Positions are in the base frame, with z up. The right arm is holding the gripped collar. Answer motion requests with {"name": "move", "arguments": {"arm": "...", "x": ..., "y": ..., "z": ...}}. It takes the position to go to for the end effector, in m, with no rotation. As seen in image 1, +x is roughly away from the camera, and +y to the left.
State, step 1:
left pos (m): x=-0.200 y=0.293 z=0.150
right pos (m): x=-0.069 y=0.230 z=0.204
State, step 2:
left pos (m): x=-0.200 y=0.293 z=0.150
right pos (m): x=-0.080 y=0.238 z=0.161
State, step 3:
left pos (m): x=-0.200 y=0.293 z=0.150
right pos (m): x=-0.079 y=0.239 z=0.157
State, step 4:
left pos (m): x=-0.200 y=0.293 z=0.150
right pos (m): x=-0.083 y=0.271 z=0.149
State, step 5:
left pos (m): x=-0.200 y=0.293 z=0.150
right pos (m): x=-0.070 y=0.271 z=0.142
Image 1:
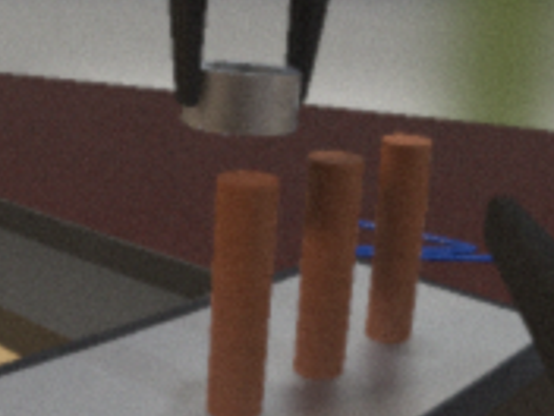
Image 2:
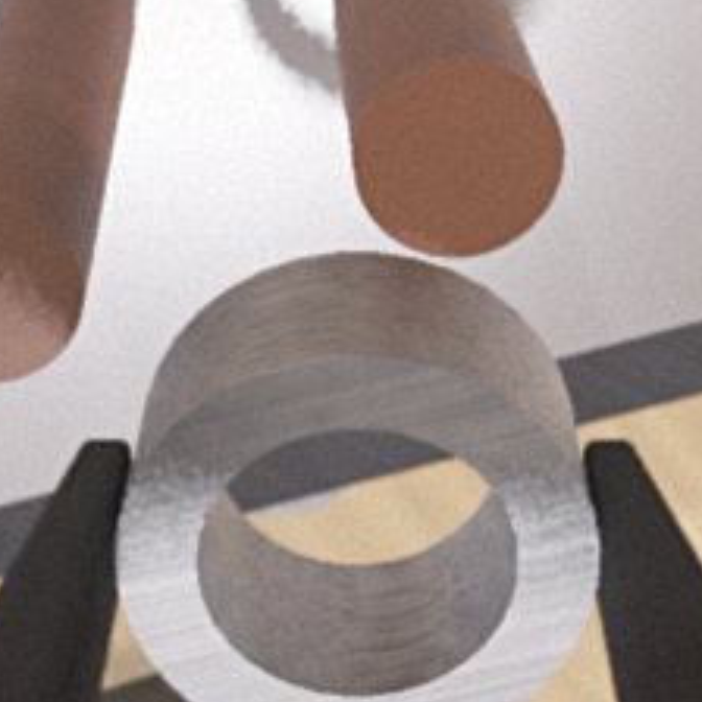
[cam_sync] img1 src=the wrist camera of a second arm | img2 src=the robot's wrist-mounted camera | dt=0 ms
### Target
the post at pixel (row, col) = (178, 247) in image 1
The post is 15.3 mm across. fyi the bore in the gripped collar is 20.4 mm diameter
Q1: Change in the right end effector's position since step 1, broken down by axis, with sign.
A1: x=-0.001 y=0.041 z=-0.062

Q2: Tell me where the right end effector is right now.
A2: x=-0.070 y=0.271 z=0.142

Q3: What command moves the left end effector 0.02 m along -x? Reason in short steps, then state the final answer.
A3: Now at x=-0.200 y=0.293 z=0.150
Move by x=-0.020 y=0.000 z=0.000
x: -0.200 - 0.020 = -0.220
y: 0.293 + 0.000 = 0.293
z: 0.150 + 0.000 = 0.150
So: {"name": "move", "arguments": {"arm": "left", "x": -0.220, "y": 0.293, "z": 0.150}}
